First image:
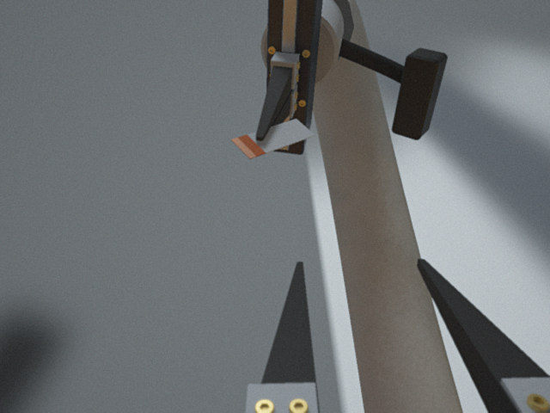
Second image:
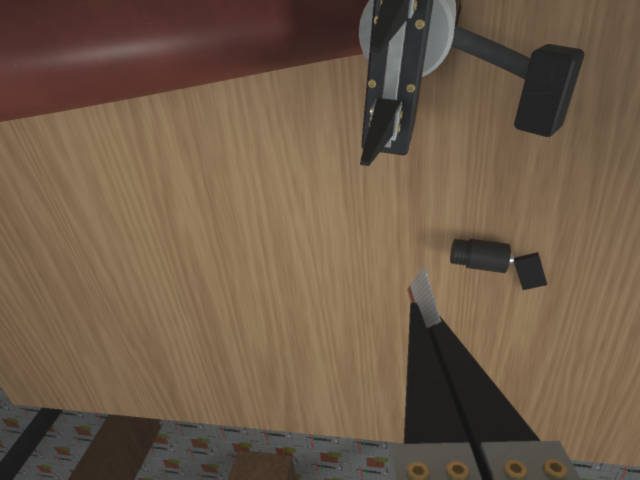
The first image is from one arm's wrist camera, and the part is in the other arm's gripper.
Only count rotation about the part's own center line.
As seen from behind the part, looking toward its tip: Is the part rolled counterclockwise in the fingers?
yes
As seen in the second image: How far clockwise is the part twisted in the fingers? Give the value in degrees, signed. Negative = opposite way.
-12
